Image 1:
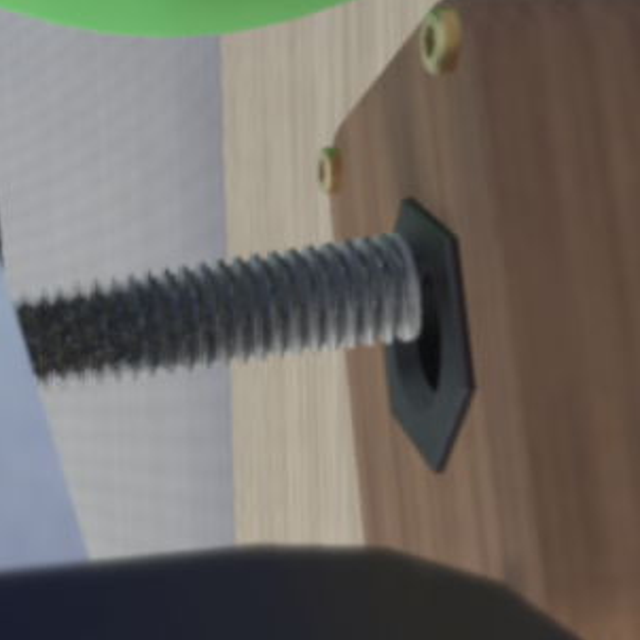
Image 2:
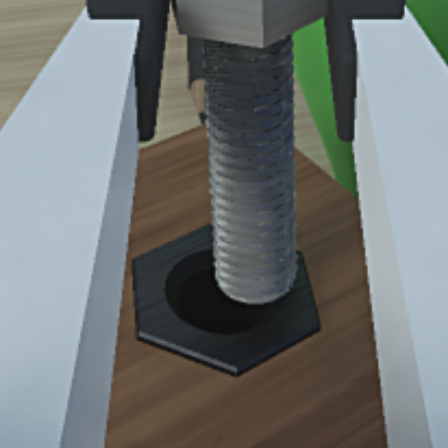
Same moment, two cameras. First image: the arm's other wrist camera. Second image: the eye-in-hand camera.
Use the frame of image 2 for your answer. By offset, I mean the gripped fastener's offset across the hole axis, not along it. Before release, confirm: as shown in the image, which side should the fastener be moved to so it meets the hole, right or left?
Left

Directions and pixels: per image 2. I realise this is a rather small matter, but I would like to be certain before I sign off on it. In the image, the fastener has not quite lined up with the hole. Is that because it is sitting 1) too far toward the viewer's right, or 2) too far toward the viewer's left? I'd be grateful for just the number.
1

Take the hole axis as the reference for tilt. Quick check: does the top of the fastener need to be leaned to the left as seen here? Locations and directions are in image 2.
No.

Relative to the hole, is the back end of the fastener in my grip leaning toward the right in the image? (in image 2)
No

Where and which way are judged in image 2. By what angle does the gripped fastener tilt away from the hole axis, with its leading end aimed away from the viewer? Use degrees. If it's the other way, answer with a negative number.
1

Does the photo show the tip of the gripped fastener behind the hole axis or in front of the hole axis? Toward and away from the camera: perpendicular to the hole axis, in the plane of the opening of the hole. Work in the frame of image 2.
behind

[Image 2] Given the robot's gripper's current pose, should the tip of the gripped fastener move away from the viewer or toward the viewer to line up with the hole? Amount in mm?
toward, 3 mm
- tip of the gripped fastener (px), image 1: x=405, y=285
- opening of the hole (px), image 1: x=415, y=333
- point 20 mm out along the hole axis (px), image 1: x=226, y=342
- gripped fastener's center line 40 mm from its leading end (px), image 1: x=32, y=341
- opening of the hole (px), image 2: x=224, y=289
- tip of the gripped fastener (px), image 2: x=256, y=275
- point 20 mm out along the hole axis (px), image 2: x=233, y=178
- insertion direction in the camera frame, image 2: [-0.07, 0.89, 0.45]
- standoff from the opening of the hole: 1 mm
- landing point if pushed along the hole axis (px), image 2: x=255, y=279
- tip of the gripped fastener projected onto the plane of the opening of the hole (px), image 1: x=412, y=284

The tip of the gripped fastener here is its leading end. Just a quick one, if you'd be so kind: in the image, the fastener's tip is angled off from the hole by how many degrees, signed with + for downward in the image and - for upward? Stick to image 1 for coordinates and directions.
-6°
